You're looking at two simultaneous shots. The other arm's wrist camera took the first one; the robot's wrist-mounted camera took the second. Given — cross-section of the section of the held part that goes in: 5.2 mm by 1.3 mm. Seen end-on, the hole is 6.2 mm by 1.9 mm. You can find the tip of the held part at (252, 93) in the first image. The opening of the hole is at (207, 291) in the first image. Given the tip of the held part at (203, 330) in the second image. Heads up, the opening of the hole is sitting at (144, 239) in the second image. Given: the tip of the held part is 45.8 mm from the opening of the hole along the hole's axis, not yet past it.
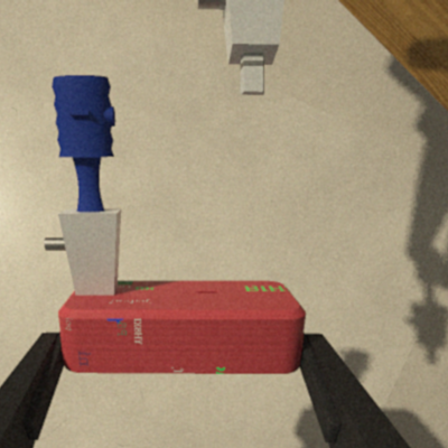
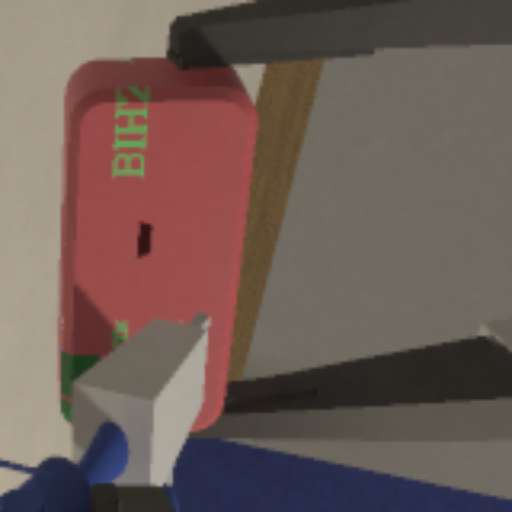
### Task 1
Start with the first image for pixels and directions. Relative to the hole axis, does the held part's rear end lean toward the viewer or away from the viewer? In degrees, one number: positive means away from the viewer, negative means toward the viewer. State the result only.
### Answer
26
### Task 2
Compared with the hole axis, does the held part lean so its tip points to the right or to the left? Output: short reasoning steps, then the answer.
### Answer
Tip at (252, 93)
10 mm back along its center line: (253, 49)
If it were straight, that would be at (256, 38)
The difference has a component of 1.8 px to the left
At about 4.75 px/mm, that's 1.8 / 4.75 = 0.4 mm
Its rear end leans asin(0.4 / 10) = 2° that way, so its tip points to the right
Final answer: right
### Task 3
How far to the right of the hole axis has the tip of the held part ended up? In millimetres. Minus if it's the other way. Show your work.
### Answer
Tip at (252, 93), hole at (207, 291)
Gap along the axis ≈ 45.8 mm
Pushed straight in, it lands at (240, 294)
Its miss has a component of 34.0 px to the right
Scale that way ≈ 3.85 px/mm
Offset = 34.0 / 3.85 = 8.8 mm
Final answer: 8.8
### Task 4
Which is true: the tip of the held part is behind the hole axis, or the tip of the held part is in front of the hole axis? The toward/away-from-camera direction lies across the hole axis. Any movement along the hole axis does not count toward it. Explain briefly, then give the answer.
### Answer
The first image: tip at (252, 93), hole at (207, 291)
The second image: tip at (203, 330), hole at (144, 239)
Let g be the gap along the axis, d the offset away from the first image's camera, and s the offset to the right in the first image
s ≈ 8.8 mm
In the first image it looks 43.2 mm out along the axis: 0.95 g + 0.3 d - 0.01 s = 43.2
In the second image it looks 4.5 mm across the axis (right is positive): -0.93 d + 0.36 s = 4.5
Solving: g = 46.0 mm, d = -1.4 mm
Final answer: in front
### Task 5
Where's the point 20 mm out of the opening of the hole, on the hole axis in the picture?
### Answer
(209, 214)
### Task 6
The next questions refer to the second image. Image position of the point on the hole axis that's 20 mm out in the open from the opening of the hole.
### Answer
(157, 297)
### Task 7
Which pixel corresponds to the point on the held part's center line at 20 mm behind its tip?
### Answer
(143, 407)
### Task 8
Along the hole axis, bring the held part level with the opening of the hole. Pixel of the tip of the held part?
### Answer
(163, 186)
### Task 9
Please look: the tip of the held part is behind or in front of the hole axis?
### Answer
in front
